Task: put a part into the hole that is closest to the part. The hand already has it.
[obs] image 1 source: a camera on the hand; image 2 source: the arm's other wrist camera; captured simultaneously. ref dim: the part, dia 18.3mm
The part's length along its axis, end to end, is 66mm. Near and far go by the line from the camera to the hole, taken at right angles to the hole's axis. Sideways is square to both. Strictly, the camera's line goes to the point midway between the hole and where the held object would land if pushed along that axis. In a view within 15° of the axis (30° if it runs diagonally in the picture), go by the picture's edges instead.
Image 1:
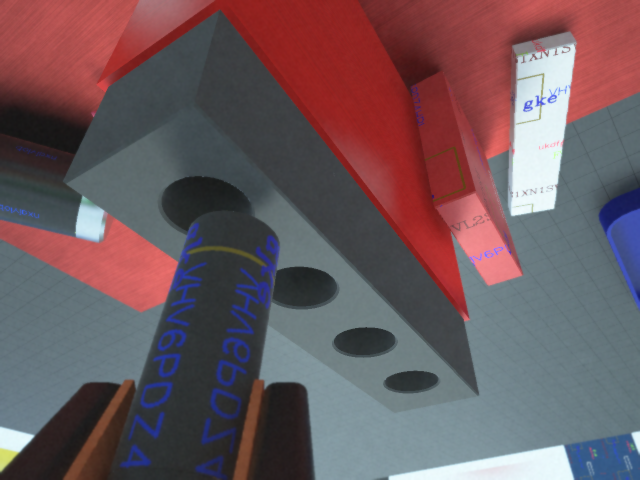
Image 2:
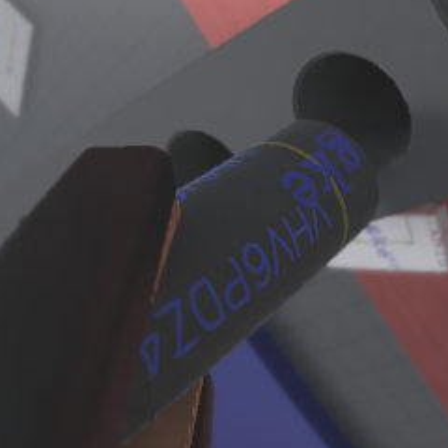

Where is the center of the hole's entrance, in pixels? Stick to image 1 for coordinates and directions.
(206, 210)
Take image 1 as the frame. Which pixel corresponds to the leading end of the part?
(235, 240)
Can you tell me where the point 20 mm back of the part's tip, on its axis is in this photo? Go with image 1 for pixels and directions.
(213, 328)
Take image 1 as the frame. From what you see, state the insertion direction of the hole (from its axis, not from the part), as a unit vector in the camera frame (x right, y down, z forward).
[0.00, -0.78, 0.63]
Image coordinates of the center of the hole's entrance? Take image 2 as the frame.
(350, 116)
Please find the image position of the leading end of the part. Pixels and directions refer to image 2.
(321, 180)
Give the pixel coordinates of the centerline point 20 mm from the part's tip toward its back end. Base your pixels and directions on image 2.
(235, 244)
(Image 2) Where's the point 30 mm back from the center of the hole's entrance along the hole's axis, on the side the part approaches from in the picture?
(218, 218)
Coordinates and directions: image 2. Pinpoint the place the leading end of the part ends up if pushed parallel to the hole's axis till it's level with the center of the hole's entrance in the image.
(348, 156)
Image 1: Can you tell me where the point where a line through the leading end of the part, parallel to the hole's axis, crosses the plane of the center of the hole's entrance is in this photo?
(239, 212)
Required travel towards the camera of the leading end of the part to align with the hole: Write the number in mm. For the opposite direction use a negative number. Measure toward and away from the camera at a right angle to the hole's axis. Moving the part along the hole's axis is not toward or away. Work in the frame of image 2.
5.1
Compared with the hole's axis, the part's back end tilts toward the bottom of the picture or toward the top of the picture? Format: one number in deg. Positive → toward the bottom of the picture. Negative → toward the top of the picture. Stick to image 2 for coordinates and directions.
-2
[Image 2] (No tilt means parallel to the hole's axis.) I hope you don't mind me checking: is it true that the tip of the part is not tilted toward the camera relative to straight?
Yes
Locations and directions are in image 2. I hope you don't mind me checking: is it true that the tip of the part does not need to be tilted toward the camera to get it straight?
No
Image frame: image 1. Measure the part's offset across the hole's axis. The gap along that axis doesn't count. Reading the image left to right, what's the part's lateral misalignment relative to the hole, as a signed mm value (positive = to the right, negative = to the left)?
+6.6 mm
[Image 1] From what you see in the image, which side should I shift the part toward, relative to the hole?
The left
